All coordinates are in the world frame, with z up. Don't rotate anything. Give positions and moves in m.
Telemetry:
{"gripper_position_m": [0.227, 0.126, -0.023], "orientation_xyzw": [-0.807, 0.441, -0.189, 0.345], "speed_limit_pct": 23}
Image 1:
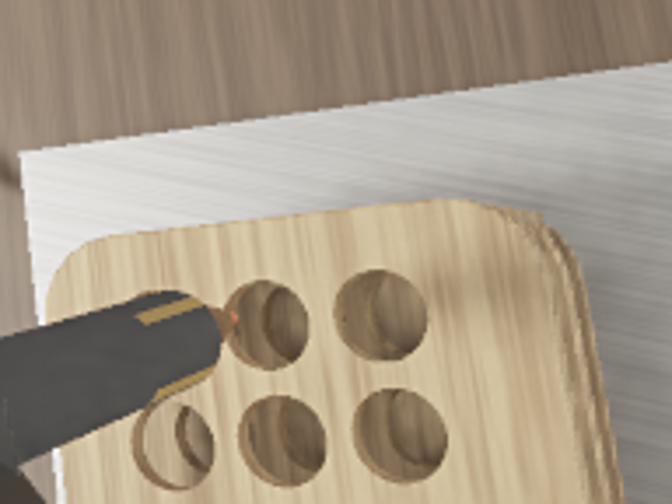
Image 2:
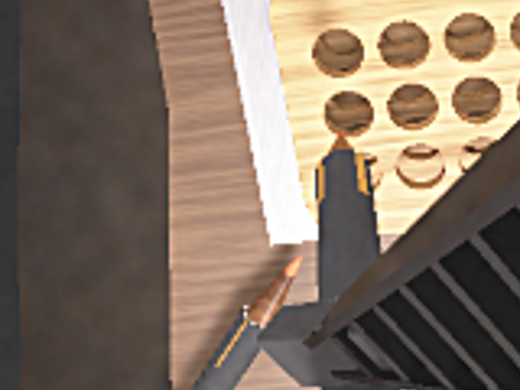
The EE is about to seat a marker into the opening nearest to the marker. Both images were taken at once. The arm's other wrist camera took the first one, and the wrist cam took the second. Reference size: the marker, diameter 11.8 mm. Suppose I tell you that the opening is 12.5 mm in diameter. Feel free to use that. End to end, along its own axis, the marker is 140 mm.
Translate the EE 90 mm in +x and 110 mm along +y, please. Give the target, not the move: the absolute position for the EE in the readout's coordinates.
[0.317, 0.236, -0.023]
